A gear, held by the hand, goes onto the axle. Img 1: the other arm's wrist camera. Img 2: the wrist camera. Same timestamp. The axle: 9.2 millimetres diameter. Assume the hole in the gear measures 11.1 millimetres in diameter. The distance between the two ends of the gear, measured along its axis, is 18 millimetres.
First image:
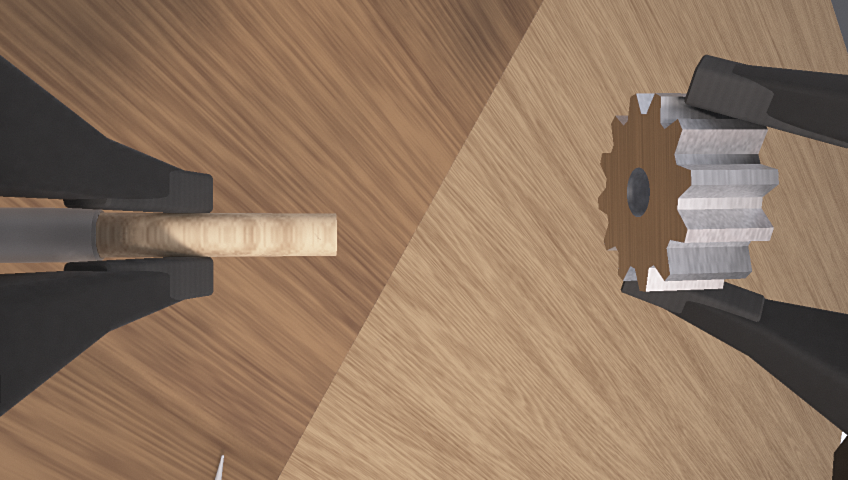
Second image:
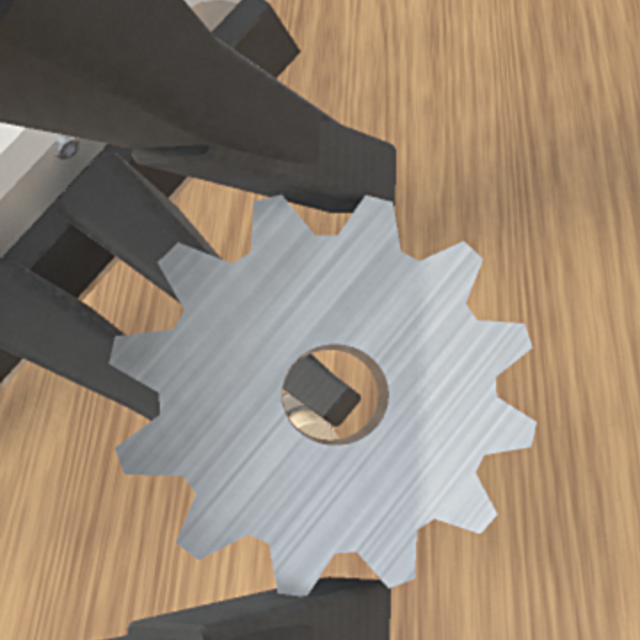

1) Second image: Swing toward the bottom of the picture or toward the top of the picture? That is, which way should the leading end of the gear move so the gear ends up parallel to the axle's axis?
up
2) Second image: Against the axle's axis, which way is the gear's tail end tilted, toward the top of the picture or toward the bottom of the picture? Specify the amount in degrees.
2° up
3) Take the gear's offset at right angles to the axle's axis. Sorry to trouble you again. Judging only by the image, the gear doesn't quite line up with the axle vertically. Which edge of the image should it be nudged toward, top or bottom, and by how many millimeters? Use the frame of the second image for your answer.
Bottom, 12.2 mm
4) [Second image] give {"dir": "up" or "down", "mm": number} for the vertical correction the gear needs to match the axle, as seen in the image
{"dir": "down", "mm": 12.2}
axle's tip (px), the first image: x=335, y=234
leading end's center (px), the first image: x=637, y=192
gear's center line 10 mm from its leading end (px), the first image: x=679, y=191
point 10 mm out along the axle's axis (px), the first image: x=381, y=234
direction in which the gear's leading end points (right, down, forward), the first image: [-0.99, 0.02, -0.15]
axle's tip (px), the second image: x=313, y=449
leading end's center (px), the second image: x=330, y=394
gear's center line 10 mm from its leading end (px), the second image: x=333, y=394
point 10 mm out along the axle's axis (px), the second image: x=316, y=454
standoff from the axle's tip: 66.6 mm
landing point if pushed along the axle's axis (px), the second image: x=311, y=379
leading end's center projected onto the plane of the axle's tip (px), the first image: x=337, y=189
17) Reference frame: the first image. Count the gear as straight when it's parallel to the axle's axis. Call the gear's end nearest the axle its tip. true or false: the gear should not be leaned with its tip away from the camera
true
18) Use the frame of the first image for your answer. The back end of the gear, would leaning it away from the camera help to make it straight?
Yes
